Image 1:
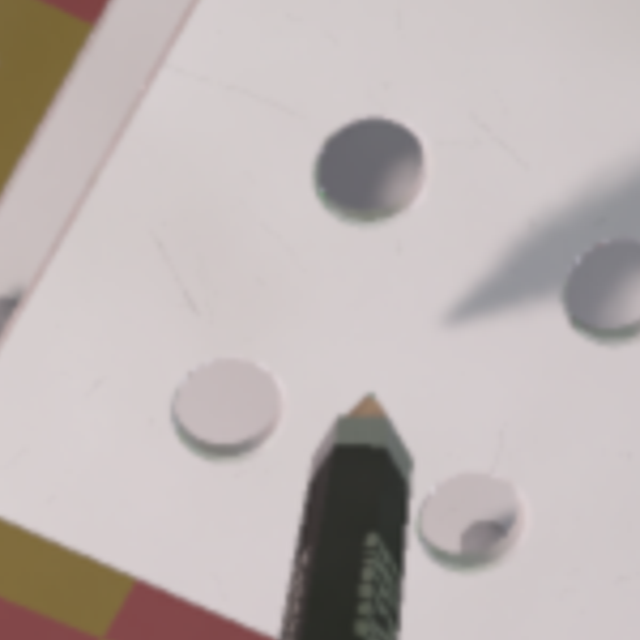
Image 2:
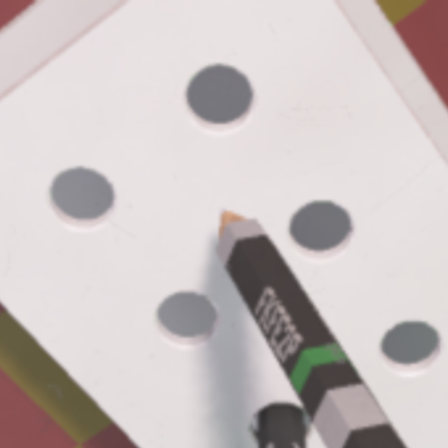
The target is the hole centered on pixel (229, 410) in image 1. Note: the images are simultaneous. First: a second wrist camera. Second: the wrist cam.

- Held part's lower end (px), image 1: (371, 396)
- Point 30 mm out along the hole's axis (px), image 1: (273, 592)
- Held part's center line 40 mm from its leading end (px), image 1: (344, 597)
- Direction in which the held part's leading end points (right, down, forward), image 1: [0.14, -0.20, 0.97]
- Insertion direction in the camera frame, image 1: [-0.07, -0.31, 0.95]
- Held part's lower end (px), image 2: (222, 210)
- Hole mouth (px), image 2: (219, 100)
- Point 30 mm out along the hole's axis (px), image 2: (221, 202)
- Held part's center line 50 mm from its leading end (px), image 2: (310, 355)
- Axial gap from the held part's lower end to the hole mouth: 0.0088 m
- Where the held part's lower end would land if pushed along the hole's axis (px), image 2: (222, 181)
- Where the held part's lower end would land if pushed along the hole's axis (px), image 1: (354, 350)
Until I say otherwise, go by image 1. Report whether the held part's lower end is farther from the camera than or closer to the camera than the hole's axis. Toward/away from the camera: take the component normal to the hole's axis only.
Closer
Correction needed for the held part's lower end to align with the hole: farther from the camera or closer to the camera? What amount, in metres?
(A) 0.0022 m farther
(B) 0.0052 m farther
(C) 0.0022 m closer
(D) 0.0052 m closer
A
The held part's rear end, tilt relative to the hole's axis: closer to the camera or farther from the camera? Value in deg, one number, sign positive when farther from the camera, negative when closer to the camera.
-10.0
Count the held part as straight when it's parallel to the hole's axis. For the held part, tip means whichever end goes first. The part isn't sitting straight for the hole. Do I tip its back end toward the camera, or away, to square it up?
Away
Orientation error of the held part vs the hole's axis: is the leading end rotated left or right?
Right
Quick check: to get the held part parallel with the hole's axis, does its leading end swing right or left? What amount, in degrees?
Left, 9.7°
